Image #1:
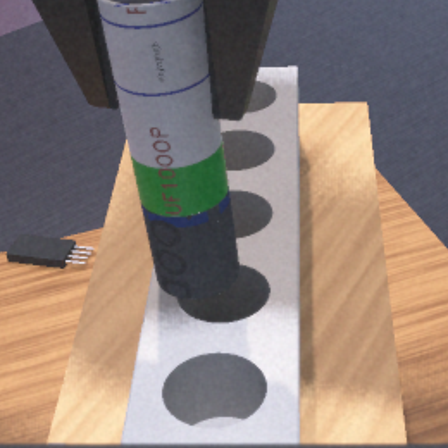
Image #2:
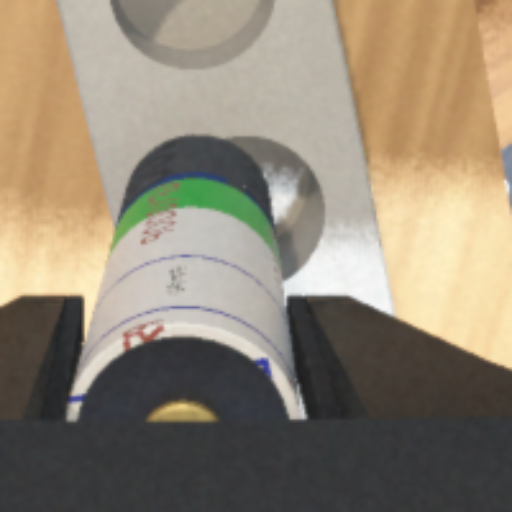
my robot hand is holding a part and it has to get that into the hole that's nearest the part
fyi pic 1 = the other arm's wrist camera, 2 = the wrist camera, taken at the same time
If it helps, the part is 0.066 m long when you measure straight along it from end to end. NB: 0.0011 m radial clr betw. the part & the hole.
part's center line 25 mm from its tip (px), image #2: (193, 270)
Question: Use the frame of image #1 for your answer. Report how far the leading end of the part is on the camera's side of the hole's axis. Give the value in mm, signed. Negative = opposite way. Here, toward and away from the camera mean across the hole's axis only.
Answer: -4.0
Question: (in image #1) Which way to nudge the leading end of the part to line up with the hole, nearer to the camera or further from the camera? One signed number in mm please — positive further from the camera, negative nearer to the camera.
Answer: -4.0
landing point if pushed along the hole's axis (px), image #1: (199, 282)
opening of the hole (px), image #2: (245, 215)
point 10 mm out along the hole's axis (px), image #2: (250, 237)
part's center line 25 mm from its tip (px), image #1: (181, 177)
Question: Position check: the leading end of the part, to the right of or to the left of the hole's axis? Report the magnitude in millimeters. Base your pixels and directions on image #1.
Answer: 5.0 mm left
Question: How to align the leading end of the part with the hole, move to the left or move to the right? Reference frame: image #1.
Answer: right
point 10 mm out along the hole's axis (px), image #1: (220, 255)
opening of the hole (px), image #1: (223, 291)
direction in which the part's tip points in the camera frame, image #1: [0.08, 0.74, 0.67]
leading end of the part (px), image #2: (197, 205)
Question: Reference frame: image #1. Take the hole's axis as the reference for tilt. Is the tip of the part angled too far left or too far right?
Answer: Too far right
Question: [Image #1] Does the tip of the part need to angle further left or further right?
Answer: Further left
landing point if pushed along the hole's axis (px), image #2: (197, 200)
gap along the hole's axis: 2.7 mm
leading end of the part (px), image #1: (198, 273)
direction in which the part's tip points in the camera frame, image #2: [0.04, -0.30, 0.95]
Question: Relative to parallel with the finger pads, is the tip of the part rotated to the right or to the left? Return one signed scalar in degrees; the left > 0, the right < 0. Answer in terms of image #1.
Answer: -2.5
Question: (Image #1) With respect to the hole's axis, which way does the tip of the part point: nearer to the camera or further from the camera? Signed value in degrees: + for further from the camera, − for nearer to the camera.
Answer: +0.3
